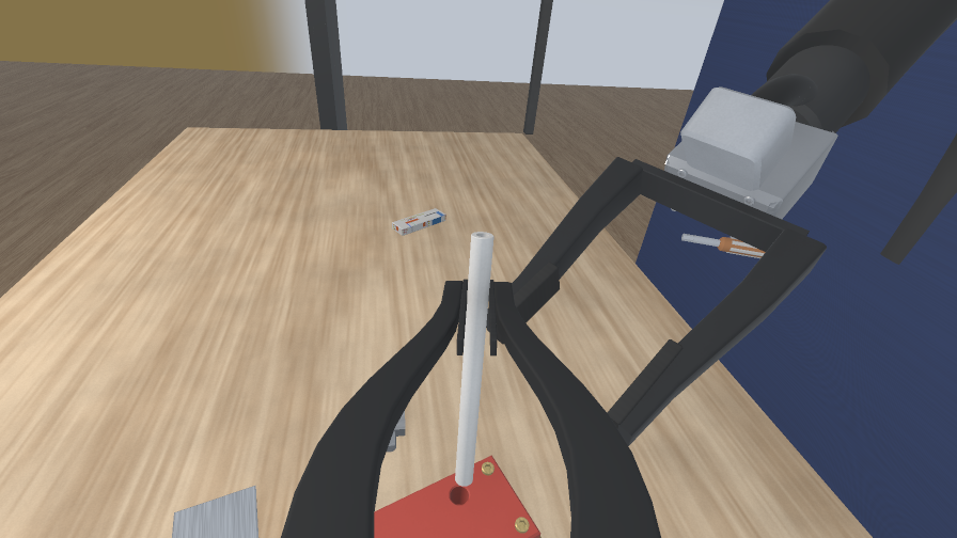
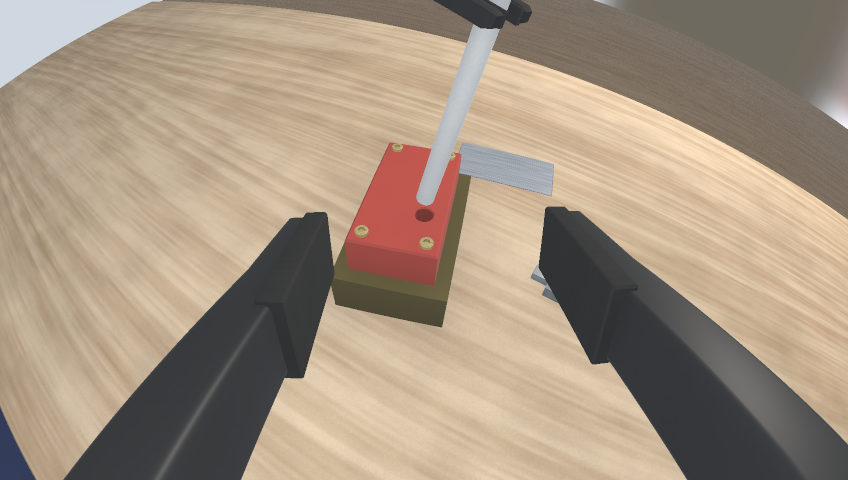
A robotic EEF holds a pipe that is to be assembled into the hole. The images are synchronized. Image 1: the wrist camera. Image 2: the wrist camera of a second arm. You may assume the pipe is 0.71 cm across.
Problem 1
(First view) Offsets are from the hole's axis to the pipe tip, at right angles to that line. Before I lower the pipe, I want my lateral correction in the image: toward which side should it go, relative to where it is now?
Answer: The left.

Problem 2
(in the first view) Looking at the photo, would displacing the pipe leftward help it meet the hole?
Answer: Yes

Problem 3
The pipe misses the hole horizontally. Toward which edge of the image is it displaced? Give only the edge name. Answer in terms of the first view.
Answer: right

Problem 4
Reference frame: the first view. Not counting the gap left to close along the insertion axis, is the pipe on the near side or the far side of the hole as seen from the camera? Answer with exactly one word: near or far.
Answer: far

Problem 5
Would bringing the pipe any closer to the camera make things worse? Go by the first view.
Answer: No

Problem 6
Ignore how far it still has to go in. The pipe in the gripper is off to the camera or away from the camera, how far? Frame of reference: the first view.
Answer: Away from the camera, 0.9 mm.

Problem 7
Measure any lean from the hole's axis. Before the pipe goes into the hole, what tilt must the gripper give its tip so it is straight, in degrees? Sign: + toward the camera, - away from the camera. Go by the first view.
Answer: -12°

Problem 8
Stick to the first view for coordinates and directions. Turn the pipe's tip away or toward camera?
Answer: away
